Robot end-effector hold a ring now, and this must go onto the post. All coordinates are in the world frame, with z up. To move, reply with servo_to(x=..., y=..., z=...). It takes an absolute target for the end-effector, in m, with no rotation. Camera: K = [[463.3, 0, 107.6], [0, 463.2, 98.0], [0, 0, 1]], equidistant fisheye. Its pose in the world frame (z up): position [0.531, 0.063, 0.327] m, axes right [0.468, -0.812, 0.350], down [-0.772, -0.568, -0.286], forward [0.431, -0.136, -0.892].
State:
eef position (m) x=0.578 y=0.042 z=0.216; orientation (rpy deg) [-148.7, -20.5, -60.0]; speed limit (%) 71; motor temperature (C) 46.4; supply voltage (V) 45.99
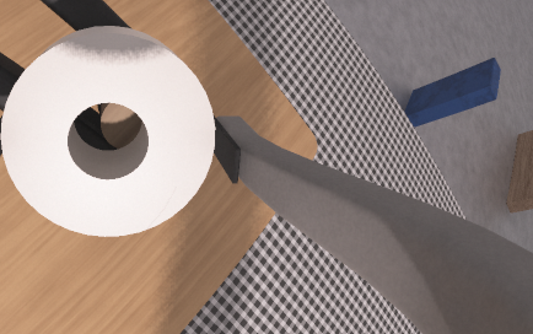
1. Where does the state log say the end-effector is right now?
x=0.578 y=0.042 z=0.216
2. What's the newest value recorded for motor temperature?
46.4 C
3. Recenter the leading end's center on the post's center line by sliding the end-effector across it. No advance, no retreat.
servo_to(x=0.580, y=0.036, z=0.217)
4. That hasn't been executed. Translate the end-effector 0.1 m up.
servo_to(x=0.578, y=0.042, z=0.316)
